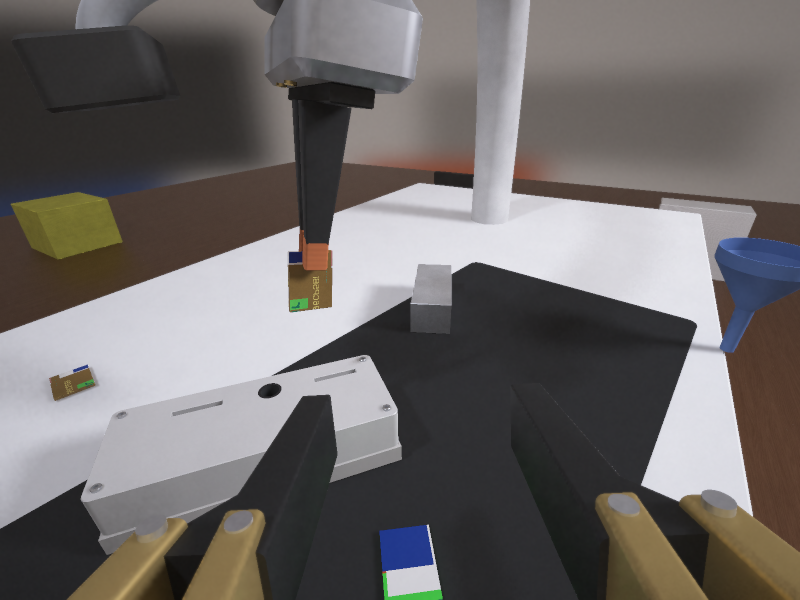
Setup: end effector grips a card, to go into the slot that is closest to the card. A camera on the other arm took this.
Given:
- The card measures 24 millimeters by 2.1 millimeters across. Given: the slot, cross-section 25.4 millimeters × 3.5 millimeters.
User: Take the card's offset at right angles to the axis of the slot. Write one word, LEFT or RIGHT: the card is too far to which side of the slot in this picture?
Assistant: LEFT

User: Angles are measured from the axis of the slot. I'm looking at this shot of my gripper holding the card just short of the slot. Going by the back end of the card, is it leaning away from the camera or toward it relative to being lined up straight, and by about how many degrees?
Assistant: Away from the camera, 11.1°

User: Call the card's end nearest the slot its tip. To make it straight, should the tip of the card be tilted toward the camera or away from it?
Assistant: The tip should be tilted 11.1° away from the camera.

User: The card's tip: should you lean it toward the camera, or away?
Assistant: away

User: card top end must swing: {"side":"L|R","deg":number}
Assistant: {"side":"L","deg":6.6}
